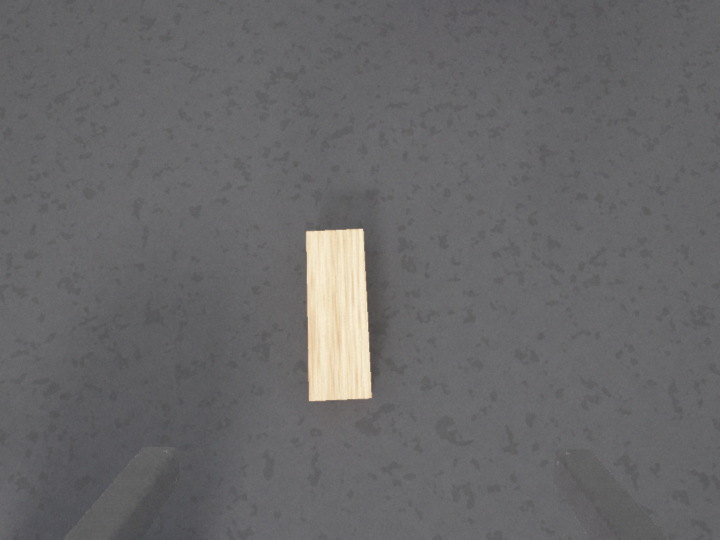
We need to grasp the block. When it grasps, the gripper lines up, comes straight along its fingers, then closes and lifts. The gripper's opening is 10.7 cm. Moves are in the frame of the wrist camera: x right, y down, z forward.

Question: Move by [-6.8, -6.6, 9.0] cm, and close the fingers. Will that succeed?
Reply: No.

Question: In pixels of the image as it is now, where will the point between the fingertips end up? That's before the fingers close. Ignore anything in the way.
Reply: [221, 250]

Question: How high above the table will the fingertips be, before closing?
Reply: 1.4 cm

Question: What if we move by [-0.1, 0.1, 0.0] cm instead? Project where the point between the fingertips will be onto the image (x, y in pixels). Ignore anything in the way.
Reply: [362, 469]

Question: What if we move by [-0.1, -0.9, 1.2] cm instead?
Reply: [361, 419]

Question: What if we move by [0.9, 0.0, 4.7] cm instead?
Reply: [387, 414]

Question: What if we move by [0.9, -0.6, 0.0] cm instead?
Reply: [397, 444]
